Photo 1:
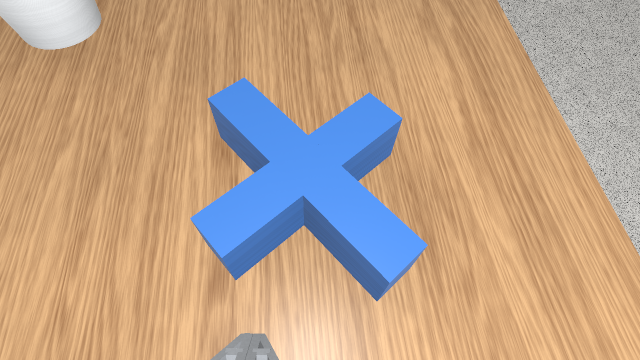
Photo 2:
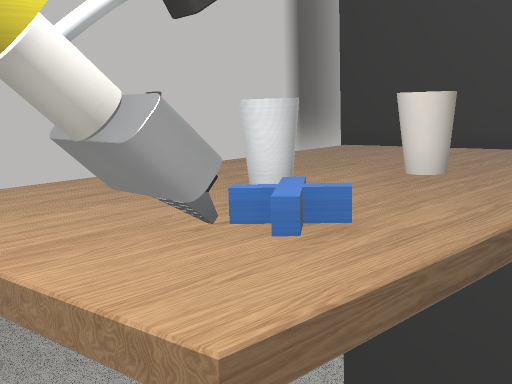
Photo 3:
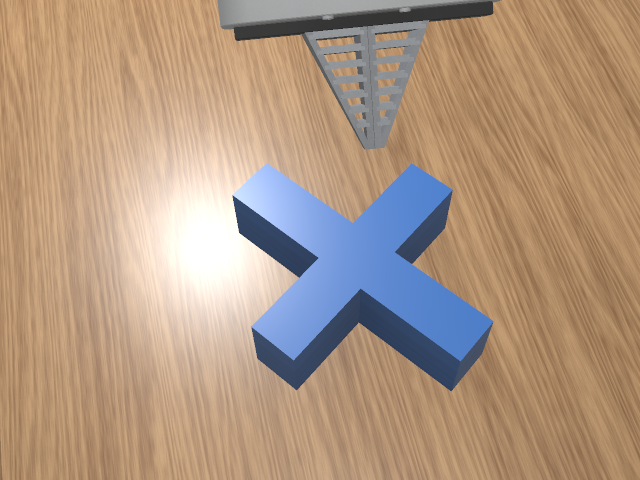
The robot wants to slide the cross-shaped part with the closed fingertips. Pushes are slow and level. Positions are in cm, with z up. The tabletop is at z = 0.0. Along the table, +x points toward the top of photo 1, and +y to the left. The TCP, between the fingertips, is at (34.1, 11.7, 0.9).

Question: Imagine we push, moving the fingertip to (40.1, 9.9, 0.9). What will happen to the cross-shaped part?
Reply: It slides along with almost no turn.
